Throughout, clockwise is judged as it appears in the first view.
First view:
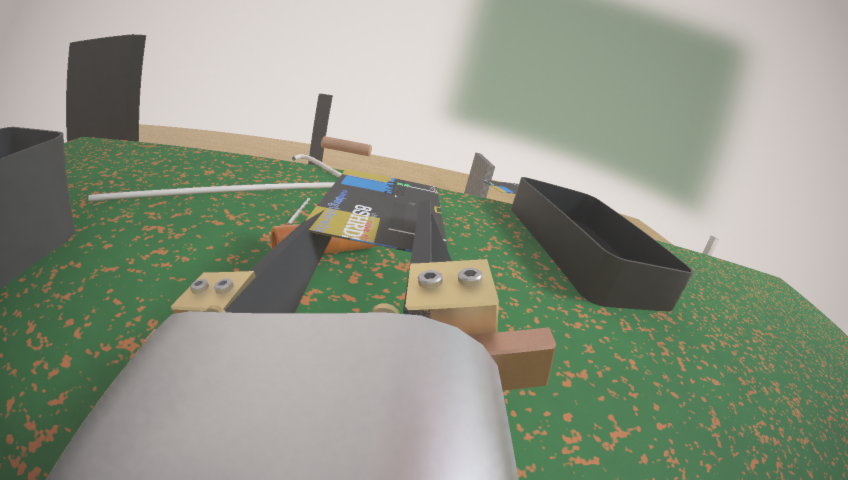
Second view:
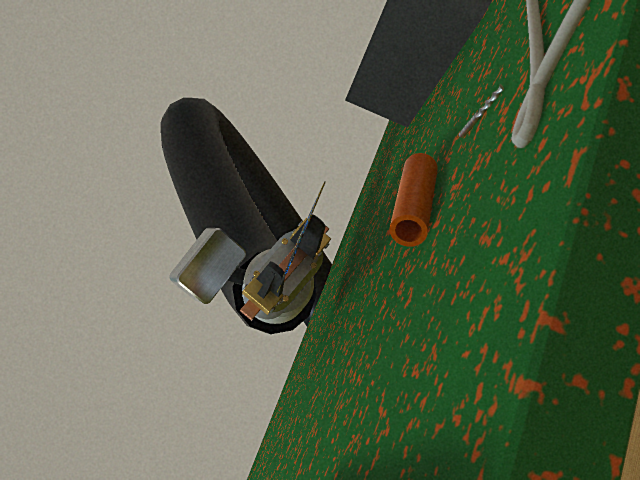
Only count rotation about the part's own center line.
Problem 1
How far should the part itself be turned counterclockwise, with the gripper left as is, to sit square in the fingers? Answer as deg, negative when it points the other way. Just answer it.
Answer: 17
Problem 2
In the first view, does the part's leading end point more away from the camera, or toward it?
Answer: Away
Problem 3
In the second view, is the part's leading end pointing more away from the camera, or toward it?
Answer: Toward
